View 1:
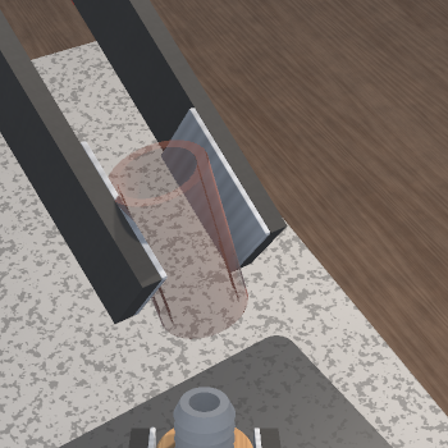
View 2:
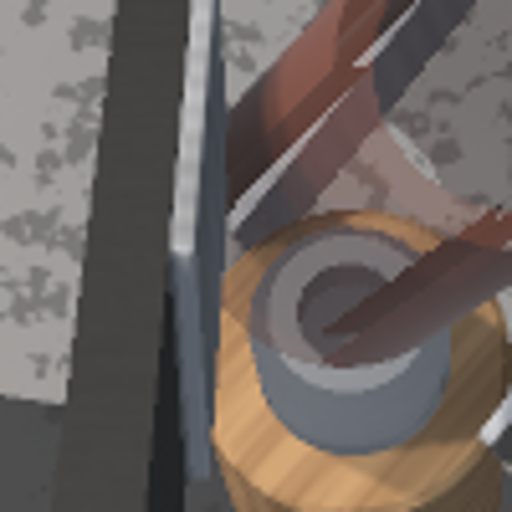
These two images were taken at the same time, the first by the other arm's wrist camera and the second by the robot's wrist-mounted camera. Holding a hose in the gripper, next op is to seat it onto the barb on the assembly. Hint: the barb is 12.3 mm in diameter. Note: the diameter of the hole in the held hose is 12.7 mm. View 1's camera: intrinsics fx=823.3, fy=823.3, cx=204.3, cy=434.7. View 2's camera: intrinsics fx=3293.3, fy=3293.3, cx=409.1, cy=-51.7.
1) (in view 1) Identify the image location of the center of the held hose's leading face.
x=203, y=306

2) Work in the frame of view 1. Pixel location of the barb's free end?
x=204, y=401

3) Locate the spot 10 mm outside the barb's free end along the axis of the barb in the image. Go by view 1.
x=204, y=360

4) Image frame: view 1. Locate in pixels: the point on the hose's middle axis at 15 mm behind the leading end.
x=180, y=240

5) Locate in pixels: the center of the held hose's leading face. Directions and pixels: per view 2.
x=335, y=218

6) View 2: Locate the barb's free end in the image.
x=348, y=312

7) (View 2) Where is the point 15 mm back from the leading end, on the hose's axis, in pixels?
x=418, y=148

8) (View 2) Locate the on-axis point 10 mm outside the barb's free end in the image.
x=343, y=270

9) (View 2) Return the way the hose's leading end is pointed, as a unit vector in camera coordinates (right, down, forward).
[-0.29, 0.31, 0.91]

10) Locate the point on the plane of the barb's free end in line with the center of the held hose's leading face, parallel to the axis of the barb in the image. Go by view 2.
x=346, y=314

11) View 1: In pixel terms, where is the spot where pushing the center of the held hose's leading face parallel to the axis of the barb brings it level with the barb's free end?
x=204, y=401

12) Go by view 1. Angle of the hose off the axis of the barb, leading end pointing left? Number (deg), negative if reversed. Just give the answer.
-14.5

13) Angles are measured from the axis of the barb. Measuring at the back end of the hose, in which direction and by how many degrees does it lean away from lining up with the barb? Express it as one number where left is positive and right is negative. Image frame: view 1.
+14.5°

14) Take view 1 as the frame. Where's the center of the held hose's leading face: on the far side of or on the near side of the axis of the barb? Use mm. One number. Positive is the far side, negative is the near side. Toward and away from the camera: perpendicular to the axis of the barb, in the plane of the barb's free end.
0.1

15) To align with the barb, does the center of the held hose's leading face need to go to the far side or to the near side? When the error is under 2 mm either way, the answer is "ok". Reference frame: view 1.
ok
